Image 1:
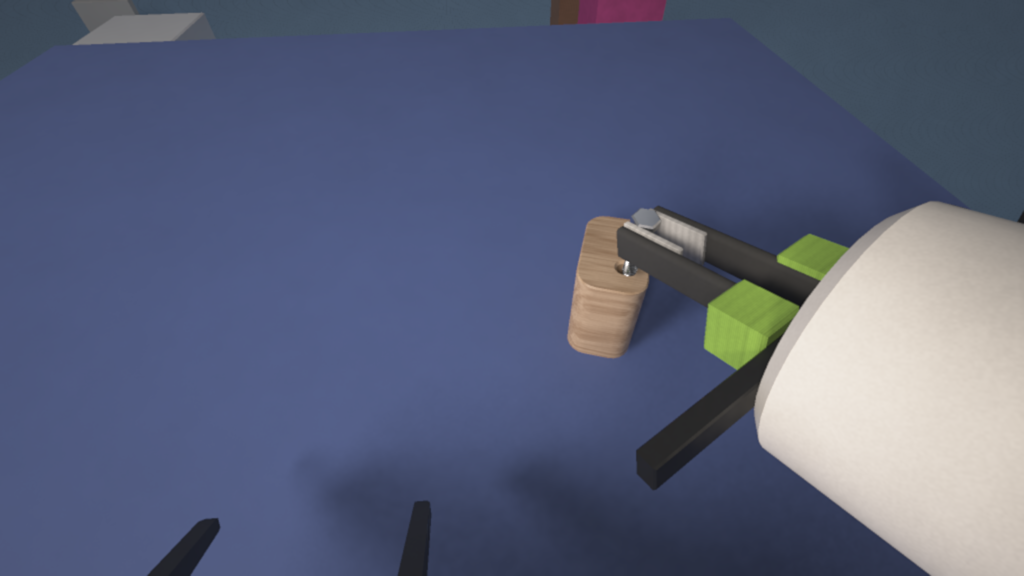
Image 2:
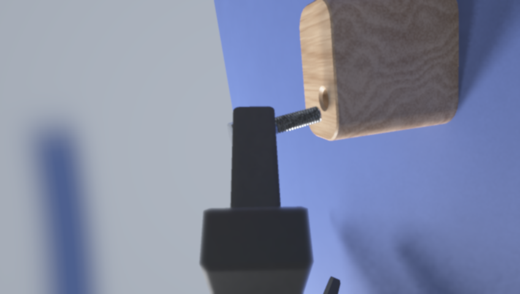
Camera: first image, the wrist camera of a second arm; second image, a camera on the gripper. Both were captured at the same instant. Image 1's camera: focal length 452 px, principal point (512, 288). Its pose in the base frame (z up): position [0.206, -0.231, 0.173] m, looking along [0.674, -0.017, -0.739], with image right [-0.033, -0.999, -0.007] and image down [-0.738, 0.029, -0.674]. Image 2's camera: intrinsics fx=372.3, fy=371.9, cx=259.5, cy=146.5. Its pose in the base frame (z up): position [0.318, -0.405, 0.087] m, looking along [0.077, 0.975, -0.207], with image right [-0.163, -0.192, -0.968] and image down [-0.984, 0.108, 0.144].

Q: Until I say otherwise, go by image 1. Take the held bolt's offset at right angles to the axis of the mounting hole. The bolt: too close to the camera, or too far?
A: Too close

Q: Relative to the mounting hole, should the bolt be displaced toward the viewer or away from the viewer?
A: Away from the viewer

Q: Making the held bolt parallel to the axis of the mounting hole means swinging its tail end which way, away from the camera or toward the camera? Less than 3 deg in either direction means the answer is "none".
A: Away

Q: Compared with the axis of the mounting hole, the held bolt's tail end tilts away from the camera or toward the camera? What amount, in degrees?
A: Toward, 7 deg

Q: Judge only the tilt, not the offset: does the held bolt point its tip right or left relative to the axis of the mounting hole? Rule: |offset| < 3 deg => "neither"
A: neither

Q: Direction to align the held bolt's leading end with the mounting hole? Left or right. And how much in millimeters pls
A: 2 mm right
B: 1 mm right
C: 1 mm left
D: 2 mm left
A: D

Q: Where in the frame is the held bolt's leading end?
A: (629, 271)

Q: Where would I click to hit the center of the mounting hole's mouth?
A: (624, 267)

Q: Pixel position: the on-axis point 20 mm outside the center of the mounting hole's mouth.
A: (633, 231)

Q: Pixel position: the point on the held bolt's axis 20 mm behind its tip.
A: (639, 239)

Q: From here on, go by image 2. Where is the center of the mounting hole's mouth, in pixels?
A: (323, 98)

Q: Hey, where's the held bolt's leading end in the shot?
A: (318, 113)

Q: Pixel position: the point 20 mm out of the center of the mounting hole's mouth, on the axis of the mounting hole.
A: (269, 105)

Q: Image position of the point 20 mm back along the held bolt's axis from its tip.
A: (264, 128)

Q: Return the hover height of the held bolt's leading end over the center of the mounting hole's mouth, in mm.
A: 3 mm

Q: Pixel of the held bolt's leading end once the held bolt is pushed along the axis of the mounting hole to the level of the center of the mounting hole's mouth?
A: (326, 112)

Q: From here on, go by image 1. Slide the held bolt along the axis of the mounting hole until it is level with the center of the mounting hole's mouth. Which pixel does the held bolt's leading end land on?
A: (627, 276)
